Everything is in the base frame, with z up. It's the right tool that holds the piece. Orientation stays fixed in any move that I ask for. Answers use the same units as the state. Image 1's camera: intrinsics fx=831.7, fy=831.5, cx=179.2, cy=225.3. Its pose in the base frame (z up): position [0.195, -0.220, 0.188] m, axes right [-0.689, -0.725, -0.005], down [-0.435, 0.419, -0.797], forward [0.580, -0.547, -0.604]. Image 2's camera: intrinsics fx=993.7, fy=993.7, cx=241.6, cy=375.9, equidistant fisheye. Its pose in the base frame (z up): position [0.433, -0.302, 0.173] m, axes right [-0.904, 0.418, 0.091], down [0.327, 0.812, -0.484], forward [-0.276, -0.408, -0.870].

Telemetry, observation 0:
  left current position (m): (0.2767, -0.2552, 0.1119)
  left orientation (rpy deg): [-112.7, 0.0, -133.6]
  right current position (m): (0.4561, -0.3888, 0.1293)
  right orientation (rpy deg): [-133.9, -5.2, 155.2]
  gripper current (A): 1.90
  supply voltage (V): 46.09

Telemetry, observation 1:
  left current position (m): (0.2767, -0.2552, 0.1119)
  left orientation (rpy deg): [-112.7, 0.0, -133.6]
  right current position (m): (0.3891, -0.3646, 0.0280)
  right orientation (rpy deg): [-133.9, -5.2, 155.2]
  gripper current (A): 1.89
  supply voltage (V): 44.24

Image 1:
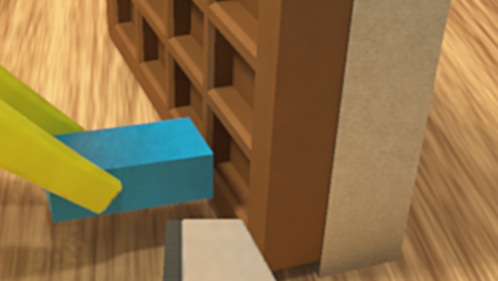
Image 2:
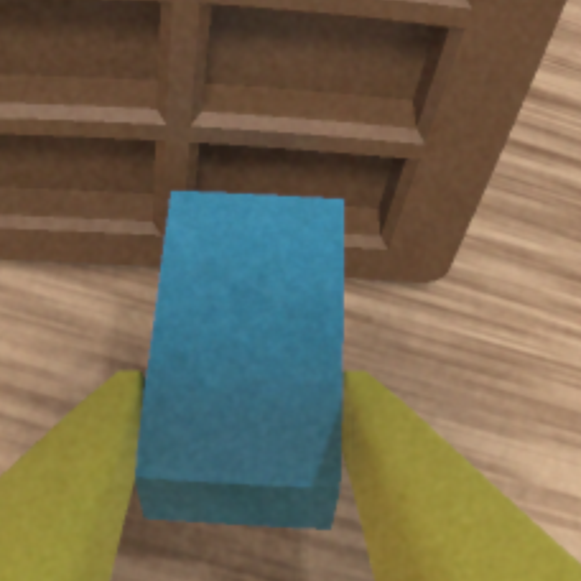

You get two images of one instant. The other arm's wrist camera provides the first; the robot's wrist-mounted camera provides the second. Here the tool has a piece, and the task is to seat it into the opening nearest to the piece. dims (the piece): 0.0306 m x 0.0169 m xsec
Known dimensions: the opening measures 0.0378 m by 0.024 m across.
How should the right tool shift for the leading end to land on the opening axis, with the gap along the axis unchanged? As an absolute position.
(0.3825, -0.3615, 0.0277)
